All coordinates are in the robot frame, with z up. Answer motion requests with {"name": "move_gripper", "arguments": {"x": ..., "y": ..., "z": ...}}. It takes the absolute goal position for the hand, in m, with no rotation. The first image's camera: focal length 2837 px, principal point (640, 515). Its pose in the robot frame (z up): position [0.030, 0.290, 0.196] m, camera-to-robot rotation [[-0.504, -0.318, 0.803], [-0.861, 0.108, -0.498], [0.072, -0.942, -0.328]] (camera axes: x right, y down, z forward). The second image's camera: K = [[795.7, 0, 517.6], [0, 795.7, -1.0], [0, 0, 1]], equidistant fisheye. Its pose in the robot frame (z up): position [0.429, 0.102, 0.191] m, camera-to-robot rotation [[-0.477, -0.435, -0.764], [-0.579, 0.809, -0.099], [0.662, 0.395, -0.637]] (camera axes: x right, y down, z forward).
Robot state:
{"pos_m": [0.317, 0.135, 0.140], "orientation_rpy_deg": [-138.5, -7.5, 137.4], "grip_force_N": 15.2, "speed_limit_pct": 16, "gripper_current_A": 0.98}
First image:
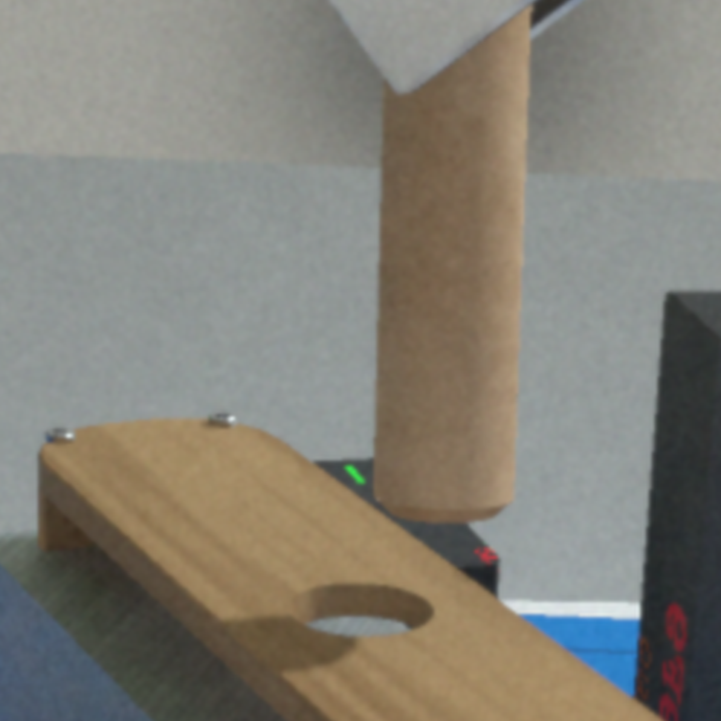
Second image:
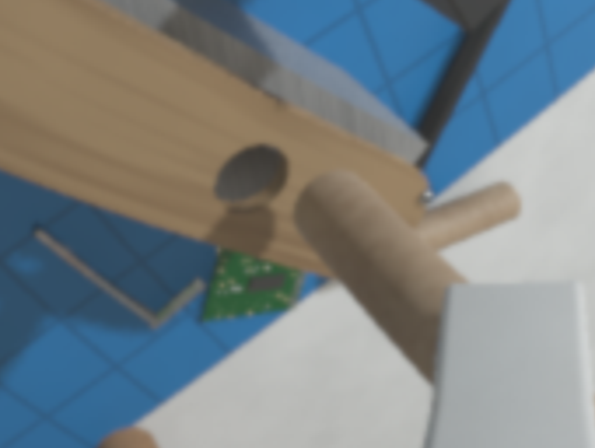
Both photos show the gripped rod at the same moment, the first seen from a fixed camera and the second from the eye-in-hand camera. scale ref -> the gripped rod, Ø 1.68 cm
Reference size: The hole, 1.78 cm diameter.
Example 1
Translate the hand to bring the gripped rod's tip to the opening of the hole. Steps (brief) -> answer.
Now at [0.317, 0.135, 0.140]
Move by [0.007, 0.007, -0.014]
x: 0.317 + 0.007 = 0.324
y: 0.135 + 0.007 = 0.142
z: 0.140 - 0.014 = 0.126
Final answer: {"name": "move_gripper", "arguments": {"x": 0.324, "y": 0.142, "z": 0.126}}
